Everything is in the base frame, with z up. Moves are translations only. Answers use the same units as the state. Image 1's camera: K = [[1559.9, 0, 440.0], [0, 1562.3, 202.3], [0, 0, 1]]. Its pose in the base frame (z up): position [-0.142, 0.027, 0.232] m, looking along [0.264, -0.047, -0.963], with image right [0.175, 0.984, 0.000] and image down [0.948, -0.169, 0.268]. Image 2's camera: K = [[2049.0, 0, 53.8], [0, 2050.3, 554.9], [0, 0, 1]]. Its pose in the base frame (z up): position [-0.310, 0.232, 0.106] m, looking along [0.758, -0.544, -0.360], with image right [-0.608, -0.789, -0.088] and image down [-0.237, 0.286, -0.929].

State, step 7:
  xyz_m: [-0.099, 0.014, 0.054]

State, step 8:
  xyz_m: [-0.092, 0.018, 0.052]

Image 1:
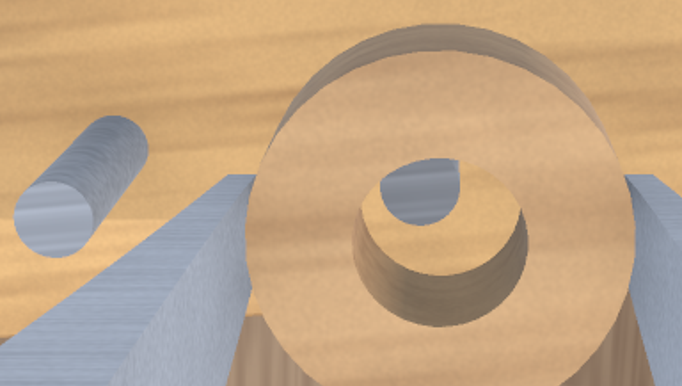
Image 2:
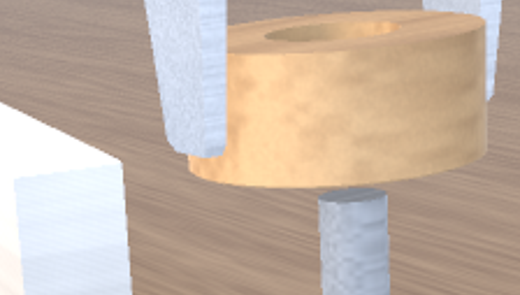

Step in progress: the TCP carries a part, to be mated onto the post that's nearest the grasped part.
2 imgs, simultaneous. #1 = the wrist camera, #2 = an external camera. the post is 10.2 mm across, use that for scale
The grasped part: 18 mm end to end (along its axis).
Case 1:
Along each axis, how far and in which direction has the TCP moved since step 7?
[0.007, 0.004, -0.002]
